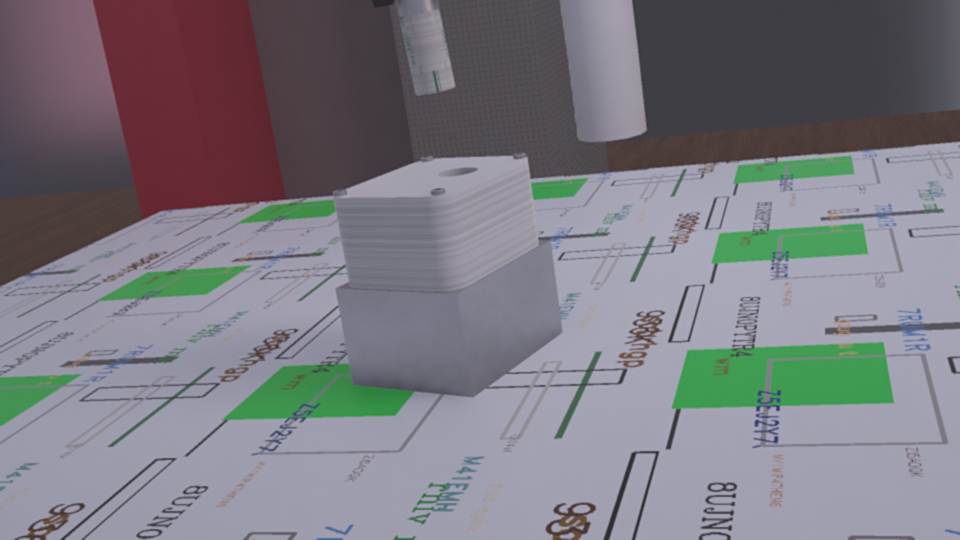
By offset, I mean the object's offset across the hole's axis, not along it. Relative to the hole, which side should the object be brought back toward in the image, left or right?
Right
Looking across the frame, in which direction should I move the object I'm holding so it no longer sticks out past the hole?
To the right.
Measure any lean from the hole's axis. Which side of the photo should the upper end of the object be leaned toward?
The right.
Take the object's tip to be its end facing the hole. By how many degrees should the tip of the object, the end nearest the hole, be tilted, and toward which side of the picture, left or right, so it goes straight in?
3° to the left
